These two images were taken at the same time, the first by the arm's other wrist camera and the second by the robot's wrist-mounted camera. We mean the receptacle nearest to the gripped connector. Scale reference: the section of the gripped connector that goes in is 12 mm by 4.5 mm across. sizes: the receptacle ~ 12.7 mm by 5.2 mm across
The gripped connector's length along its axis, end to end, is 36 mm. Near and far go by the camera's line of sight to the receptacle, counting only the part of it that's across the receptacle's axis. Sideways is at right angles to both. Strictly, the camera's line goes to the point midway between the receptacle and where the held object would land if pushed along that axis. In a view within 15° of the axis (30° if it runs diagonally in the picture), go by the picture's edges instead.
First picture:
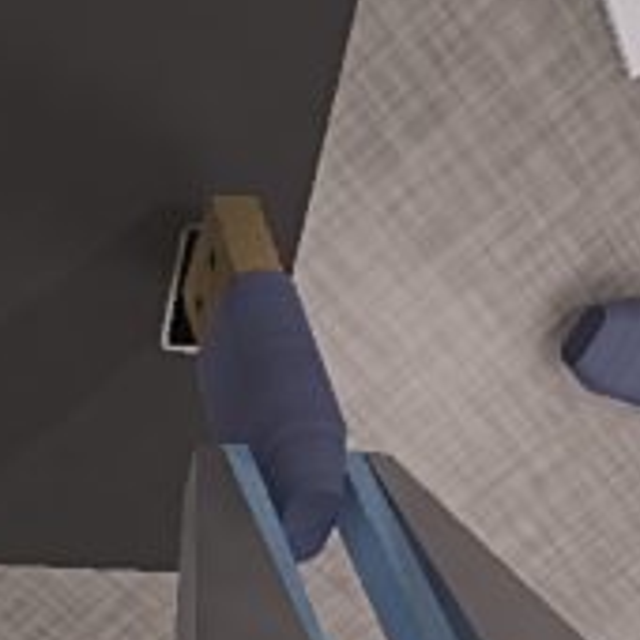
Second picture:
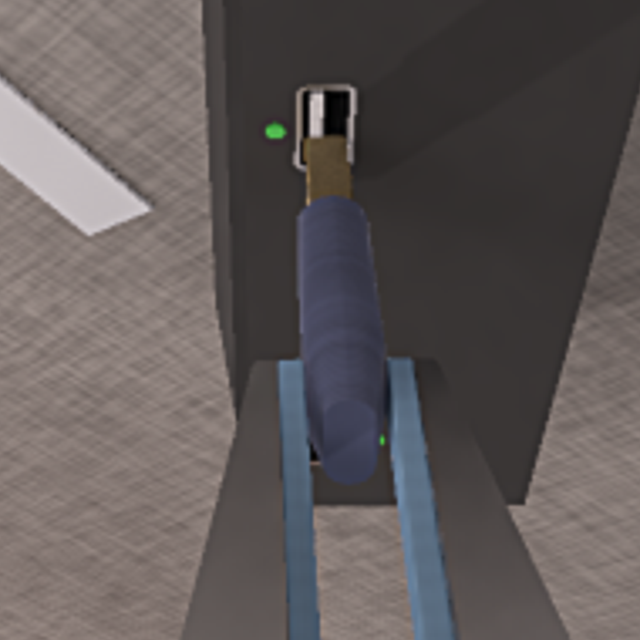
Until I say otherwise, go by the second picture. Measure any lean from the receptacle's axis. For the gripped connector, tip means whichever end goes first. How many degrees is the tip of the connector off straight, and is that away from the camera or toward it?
17°, away from the camera
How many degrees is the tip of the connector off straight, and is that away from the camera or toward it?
17°, away from the camera
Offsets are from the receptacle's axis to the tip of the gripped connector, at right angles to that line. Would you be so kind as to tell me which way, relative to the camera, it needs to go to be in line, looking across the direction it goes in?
Toward the camera
